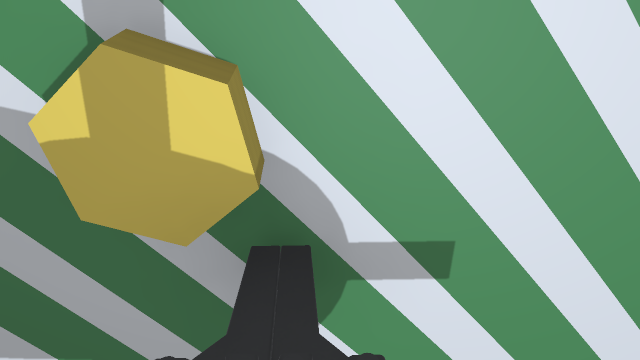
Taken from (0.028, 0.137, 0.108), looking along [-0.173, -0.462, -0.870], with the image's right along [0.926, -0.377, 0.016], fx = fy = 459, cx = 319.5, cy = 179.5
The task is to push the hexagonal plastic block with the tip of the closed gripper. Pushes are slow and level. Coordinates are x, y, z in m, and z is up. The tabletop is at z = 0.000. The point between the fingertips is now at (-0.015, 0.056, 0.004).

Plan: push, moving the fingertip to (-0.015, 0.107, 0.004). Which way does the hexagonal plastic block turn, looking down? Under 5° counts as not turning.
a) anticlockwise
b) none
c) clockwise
a

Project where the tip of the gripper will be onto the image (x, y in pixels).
(198, 128)

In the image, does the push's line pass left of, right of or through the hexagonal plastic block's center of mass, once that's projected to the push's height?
Right of it

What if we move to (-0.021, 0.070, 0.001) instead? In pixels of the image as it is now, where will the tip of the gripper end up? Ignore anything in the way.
(245, 239)

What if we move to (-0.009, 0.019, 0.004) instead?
(344, 349)

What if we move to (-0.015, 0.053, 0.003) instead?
(288, 280)
